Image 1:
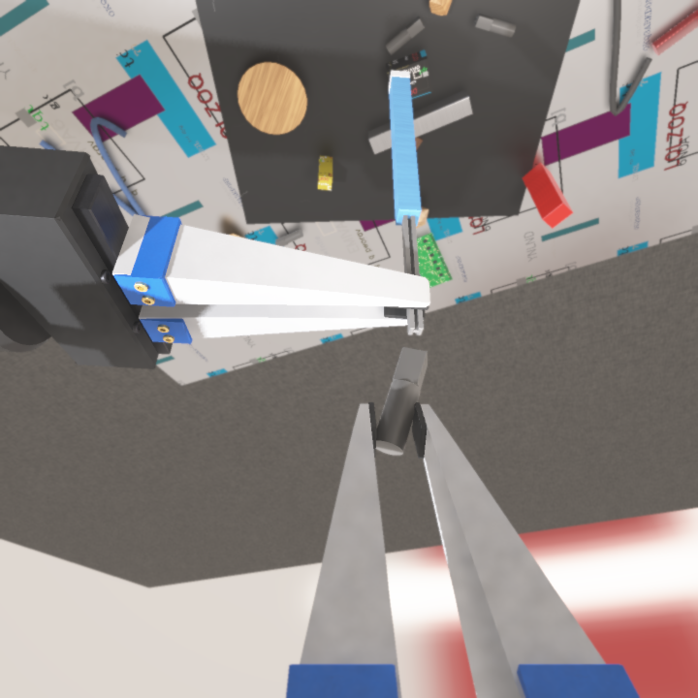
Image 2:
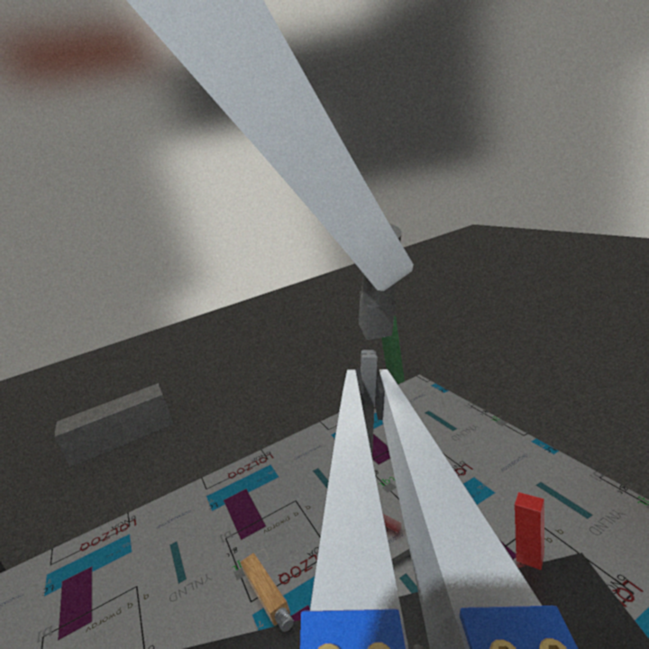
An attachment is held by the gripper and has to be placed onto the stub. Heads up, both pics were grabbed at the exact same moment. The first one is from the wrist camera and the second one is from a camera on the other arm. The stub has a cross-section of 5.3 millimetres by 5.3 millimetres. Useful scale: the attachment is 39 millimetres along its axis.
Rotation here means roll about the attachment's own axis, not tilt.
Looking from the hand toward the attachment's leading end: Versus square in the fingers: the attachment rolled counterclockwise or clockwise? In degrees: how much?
10° counterclockwise

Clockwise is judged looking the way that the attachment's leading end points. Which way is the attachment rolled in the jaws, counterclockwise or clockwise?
counterclockwise

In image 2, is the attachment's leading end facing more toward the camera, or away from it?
away
